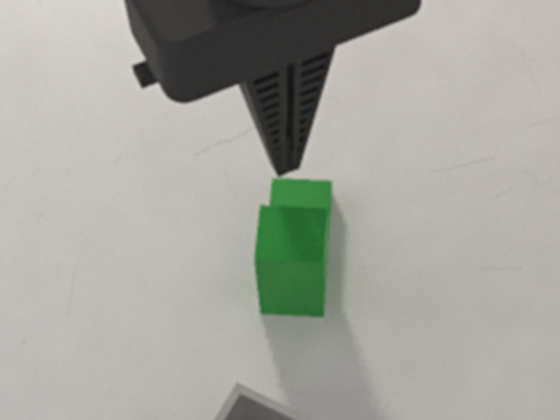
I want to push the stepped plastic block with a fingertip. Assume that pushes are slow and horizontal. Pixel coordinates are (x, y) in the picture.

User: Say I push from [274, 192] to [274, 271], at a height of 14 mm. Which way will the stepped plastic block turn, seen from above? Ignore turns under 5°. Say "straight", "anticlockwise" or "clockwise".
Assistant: anticlockwise
